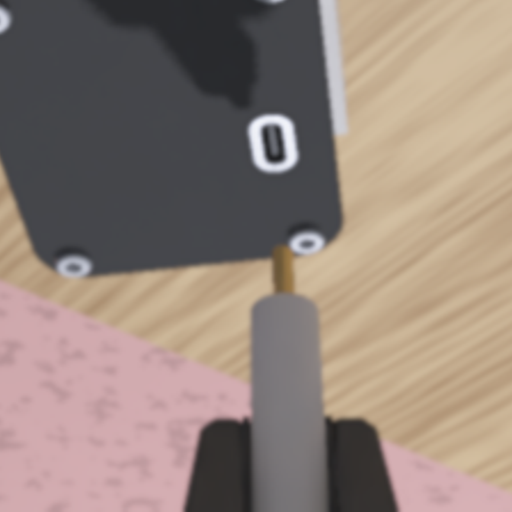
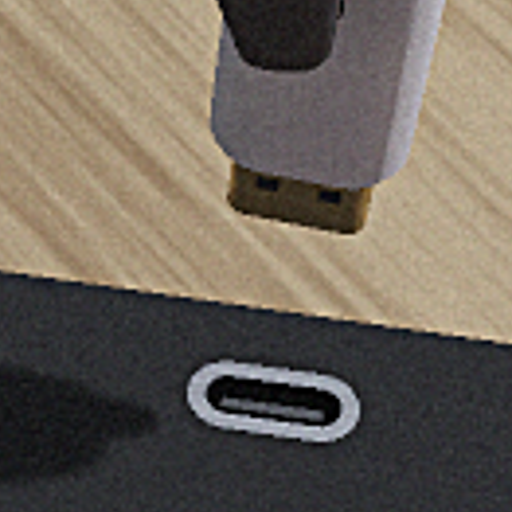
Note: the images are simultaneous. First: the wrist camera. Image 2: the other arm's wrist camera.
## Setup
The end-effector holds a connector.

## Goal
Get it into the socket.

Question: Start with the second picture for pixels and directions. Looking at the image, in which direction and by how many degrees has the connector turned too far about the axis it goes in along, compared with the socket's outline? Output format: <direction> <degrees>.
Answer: clockwise 4

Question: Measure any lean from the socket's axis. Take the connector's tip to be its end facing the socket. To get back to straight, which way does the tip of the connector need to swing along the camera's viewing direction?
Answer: Toward the camera

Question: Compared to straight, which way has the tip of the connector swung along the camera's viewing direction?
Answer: Away from the camera

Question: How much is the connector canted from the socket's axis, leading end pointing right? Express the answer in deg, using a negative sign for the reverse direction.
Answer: 0
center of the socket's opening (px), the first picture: x=273, y=143
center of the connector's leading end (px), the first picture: x=283, y=264
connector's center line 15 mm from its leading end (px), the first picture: x=286, y=385
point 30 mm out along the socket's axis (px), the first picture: x=292, y=361
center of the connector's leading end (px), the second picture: x=296, y=210
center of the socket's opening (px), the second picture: x=273, y=401
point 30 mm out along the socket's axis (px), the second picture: x=336, y=66
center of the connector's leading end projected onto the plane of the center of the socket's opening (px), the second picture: x=261, y=400
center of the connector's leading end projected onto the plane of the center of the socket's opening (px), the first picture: x=272, y=140
